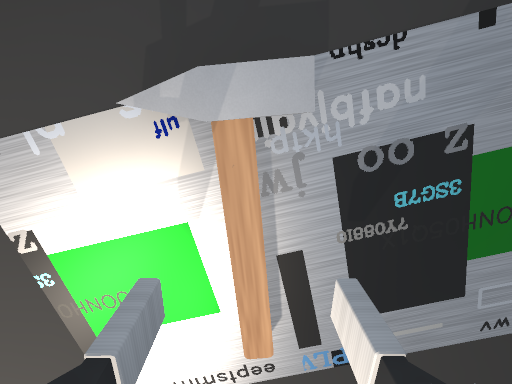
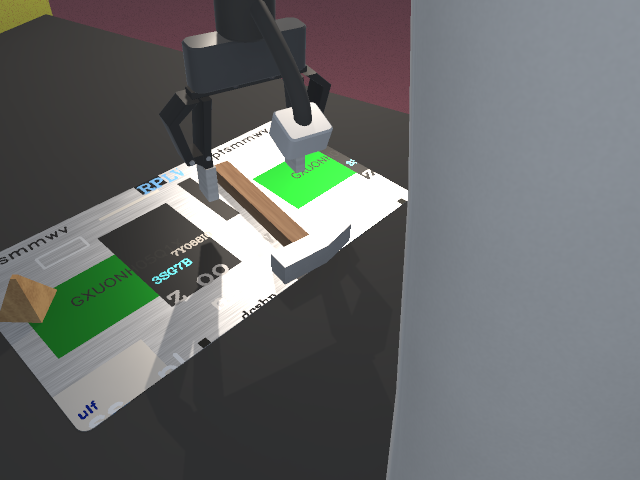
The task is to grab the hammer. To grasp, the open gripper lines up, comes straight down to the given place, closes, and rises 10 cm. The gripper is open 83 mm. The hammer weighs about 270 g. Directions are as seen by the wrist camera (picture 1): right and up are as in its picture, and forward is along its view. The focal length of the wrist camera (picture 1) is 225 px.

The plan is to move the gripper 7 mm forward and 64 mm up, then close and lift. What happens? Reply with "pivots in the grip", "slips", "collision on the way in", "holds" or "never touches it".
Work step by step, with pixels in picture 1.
Open fingertips: (167, 168) and (327, 170)
Their height above the table: 10 mm
Way in: clear.
The fingers overlap it by 6 mm from their tips.
Width at the pads: 22 mm
Once gripped, the pads press on it head-on.
Weight: about 270 g
Center of mass: (237, 115), 26 mm horizontally from the middle of where it's gripped
The pads can hold that.
Answer: holds
